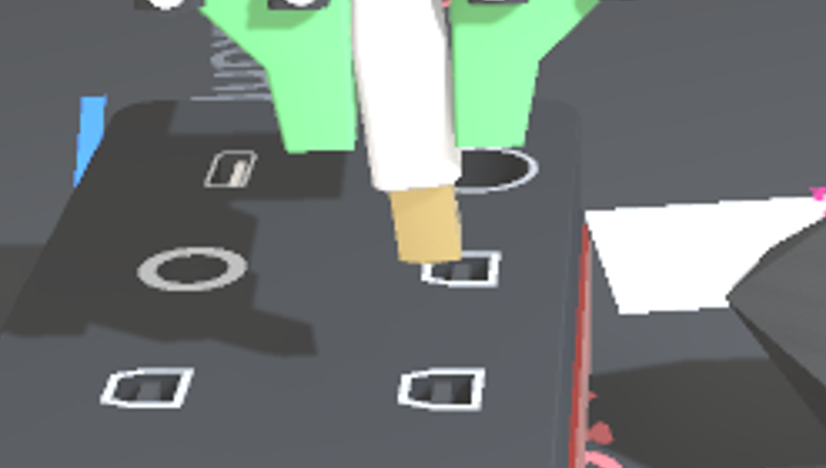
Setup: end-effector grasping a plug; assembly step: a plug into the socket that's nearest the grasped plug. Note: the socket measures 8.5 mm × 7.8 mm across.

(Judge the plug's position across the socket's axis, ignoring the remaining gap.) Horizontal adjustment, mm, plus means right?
0.7 mm

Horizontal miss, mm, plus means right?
-0.7 mm

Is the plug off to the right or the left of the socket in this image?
The left

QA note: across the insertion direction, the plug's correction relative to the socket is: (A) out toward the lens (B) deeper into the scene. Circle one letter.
B

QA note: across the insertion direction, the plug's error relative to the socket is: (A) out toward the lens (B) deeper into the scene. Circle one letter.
A

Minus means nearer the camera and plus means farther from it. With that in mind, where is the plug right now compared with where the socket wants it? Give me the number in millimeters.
-2.2 mm

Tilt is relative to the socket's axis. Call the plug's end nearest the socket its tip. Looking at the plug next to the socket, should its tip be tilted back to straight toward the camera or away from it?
Its tip should be tilted back toward the camera.

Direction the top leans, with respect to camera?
Toward the camera.

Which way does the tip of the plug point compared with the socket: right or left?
Right
